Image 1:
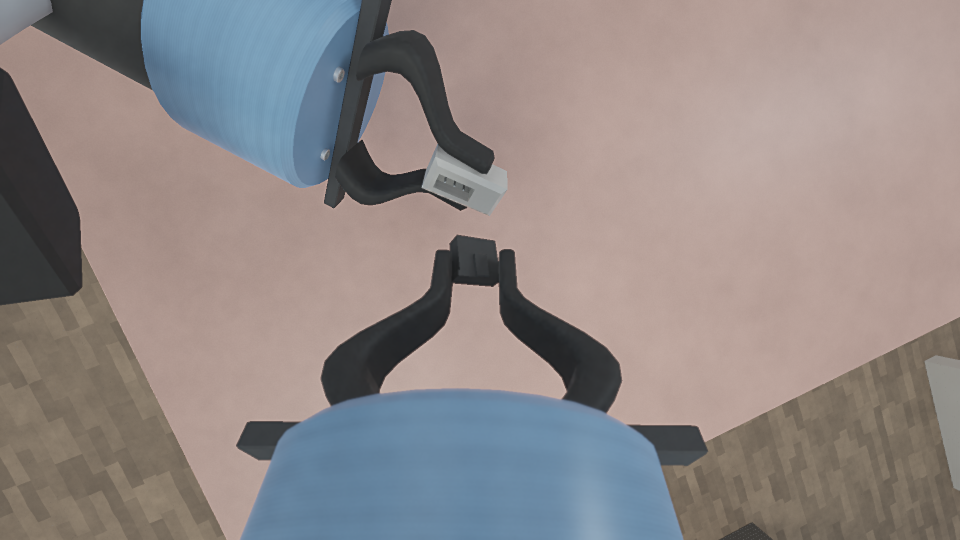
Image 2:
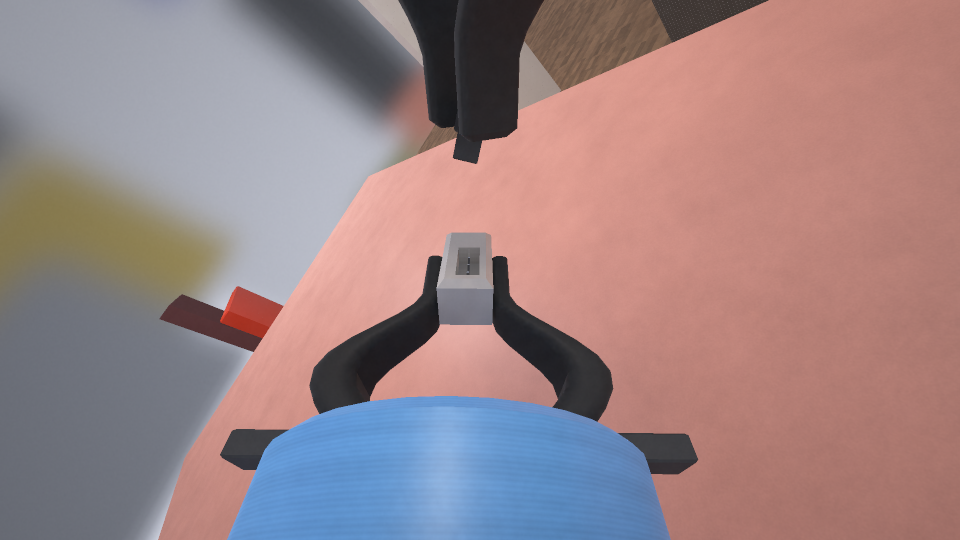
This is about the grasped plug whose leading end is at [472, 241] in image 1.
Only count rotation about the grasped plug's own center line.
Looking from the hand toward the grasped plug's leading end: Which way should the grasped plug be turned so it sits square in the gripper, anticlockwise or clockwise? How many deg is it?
Anticlockwise, 29°
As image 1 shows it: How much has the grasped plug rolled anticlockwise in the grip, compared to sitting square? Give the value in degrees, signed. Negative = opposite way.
-29
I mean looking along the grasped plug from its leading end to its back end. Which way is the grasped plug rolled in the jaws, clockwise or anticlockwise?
Anticlockwise
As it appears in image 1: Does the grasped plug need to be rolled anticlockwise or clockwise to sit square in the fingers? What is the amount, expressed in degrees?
Anticlockwise, 29°
